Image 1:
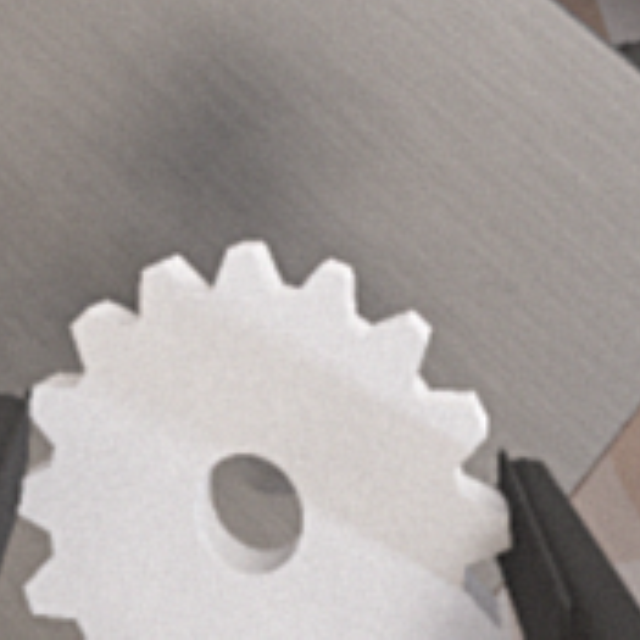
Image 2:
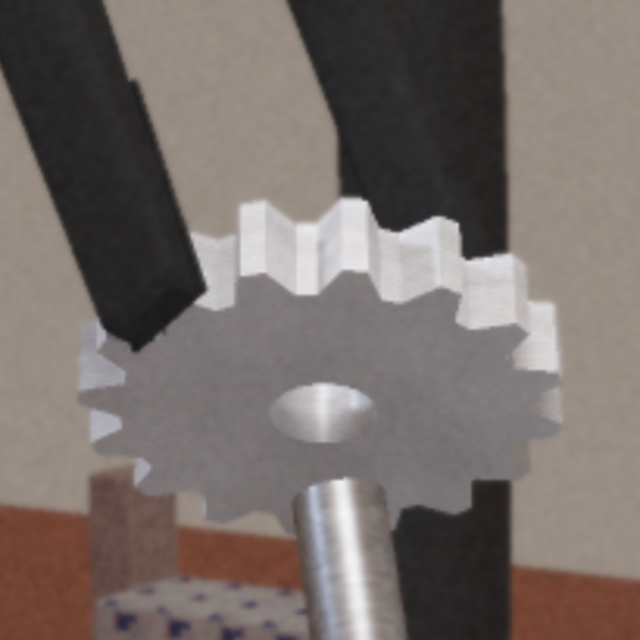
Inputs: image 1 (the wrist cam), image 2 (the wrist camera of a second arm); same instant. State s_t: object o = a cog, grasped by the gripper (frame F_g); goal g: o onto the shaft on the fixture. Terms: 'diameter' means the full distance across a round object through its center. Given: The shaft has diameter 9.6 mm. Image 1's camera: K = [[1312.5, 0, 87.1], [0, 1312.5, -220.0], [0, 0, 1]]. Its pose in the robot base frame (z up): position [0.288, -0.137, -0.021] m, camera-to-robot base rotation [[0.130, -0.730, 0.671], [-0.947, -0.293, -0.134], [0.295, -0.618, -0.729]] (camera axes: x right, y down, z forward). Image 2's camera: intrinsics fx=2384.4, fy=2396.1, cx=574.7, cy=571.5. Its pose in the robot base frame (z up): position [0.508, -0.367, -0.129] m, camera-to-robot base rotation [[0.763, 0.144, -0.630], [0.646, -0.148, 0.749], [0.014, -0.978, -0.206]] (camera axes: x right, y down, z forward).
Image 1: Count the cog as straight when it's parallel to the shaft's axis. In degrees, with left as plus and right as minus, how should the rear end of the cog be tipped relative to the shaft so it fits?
-10.3°

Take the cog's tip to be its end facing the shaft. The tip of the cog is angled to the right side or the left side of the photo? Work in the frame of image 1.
It is angled to the right side.

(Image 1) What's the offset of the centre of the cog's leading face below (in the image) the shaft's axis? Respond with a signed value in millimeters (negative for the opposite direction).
1.7
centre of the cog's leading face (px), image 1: x=261, y=492
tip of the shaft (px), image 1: x=275, y=450
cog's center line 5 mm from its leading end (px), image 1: x=253, y=504
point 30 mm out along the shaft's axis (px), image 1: x=289, y=530
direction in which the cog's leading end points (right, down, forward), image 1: [0.27, 0.25, 0.93]
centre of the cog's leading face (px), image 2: x=323, y=414
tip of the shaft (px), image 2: x=338, y=498
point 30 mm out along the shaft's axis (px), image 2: x=301, y=239
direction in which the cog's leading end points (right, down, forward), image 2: [0.06, 0.87, -0.49]
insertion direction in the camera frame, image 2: [0.17, 0.92, -0.35]
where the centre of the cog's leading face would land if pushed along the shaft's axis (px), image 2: x=337, y=509
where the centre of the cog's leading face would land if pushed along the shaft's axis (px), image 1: x=258, y=466

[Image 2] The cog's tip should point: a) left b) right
b
